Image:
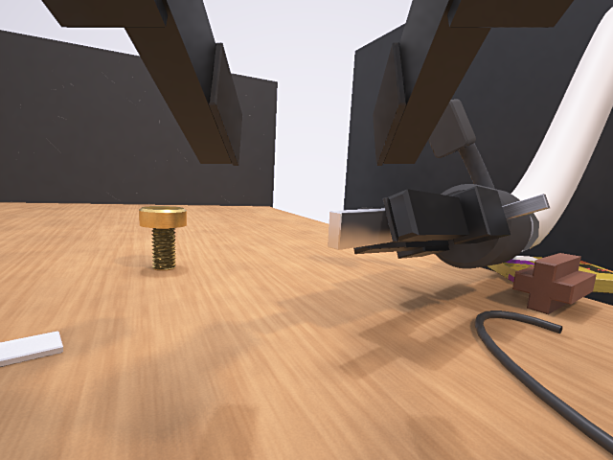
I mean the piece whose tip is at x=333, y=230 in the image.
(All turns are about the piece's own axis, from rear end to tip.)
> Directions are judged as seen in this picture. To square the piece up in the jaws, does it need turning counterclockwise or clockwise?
counterclockwise
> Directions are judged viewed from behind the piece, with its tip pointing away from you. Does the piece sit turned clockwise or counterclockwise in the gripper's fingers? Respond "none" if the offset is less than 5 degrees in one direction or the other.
counterclockwise
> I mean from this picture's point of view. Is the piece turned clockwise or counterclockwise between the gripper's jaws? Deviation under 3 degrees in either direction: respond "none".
clockwise
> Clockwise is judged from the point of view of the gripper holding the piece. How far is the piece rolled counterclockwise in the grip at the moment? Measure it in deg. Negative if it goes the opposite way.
24
